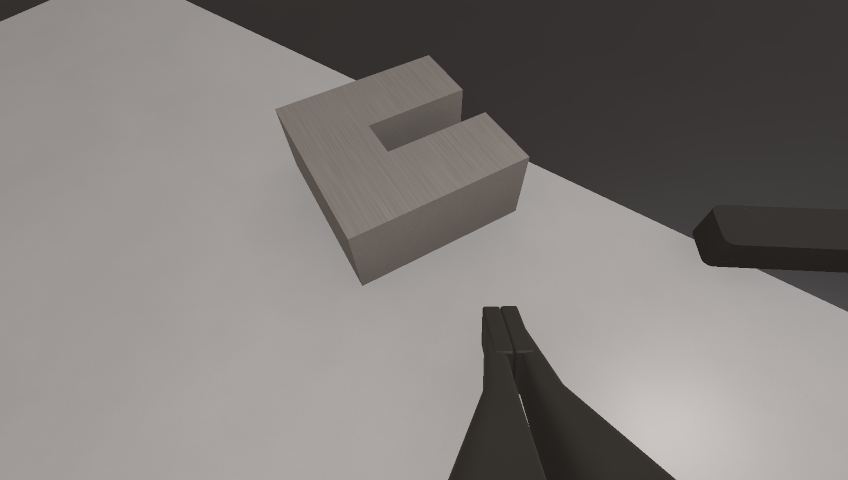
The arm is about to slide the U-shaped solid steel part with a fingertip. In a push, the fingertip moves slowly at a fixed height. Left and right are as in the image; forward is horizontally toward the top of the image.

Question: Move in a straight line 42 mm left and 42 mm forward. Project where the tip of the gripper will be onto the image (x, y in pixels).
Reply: (383, 228)

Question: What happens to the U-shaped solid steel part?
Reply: It slides, and turns clockwise by about 15° (seen from above).
